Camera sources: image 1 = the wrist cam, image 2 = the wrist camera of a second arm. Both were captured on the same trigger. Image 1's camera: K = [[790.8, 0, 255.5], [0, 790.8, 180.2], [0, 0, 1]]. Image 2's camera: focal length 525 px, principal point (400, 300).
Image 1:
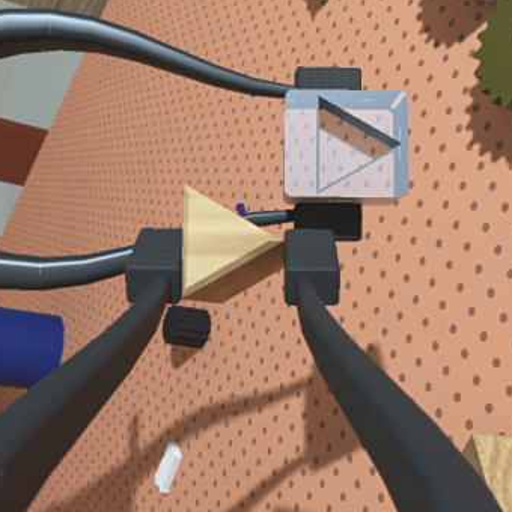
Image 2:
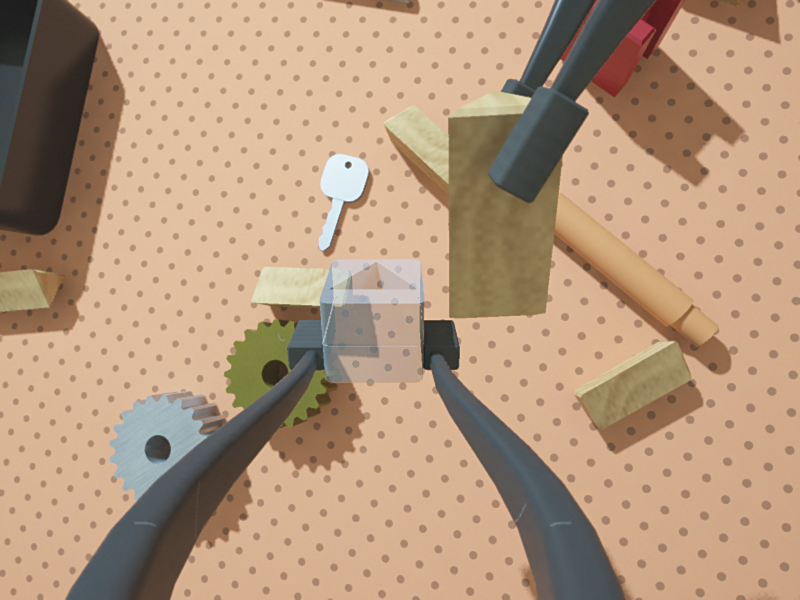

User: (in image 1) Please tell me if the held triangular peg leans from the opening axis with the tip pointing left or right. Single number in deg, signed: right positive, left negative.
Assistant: 6
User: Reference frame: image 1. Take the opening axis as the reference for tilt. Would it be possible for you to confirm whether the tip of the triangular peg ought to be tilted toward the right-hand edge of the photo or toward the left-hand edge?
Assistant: It ought to be tilted toward the left-hand edge.
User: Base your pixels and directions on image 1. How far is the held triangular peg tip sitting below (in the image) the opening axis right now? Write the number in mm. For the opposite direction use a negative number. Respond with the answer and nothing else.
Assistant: 28.3
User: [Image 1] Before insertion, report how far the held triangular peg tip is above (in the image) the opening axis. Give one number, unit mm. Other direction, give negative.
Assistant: -28.3
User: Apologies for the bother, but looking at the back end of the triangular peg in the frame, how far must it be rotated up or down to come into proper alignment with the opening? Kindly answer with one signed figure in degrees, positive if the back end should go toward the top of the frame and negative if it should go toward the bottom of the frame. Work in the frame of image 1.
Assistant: -3°
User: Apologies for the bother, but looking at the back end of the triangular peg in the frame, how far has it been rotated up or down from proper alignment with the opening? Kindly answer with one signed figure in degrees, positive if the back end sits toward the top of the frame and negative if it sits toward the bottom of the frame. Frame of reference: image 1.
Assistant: +3°
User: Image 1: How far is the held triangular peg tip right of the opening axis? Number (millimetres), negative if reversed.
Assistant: -23.8
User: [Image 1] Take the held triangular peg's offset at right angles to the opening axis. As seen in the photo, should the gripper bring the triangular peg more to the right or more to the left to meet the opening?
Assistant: It should bring it more to the right.
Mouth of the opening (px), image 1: (346, 143)
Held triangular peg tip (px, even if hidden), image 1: (248, 258)
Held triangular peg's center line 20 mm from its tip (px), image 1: (235, 251)
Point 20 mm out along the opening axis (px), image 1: (354, 128)
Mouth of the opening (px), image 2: (374, 279)
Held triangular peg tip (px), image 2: (492, 304)
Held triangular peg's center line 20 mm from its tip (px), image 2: (496, 225)
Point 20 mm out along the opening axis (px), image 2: (372, 208)
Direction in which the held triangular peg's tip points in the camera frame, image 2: [0.05, 0.85, 0.52]
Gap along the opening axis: 3.6 mm
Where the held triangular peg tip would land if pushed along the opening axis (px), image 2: (491, 318)
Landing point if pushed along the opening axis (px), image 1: (249, 259)
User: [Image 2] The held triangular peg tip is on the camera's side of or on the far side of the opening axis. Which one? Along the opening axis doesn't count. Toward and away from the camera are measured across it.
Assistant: Camera's side
